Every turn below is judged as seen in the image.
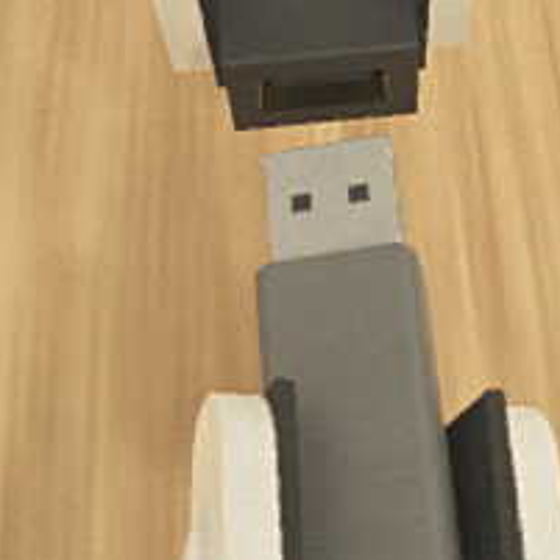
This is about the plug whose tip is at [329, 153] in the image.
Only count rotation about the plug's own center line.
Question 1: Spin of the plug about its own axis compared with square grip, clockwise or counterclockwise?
Counterclockwise
